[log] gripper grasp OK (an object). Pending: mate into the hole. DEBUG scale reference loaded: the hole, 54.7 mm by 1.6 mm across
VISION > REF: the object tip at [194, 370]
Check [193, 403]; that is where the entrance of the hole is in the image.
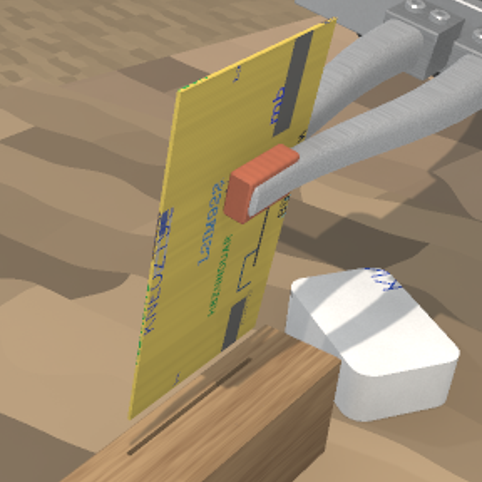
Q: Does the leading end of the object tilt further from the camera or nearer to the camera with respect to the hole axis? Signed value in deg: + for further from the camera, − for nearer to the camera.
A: 5

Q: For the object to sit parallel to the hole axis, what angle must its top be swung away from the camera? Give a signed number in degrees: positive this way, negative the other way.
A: 5

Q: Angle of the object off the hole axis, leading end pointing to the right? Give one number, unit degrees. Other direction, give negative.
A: -7

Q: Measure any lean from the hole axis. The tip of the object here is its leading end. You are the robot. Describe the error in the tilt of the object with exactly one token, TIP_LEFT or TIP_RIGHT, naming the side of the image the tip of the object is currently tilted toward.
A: TIP_LEFT

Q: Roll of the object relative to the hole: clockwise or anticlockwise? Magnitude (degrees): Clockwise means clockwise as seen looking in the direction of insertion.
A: 0°
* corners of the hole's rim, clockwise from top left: [127, 451], [247, 358], [251, 360], [132, 454]
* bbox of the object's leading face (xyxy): [130, 328, 251, 418]
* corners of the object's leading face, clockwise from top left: [130, 416], [249, 328], [251, 329], [133, 418]
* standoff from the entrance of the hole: 11.0 mm
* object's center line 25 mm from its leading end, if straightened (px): [199, 289]
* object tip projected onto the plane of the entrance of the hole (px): [192, 402]
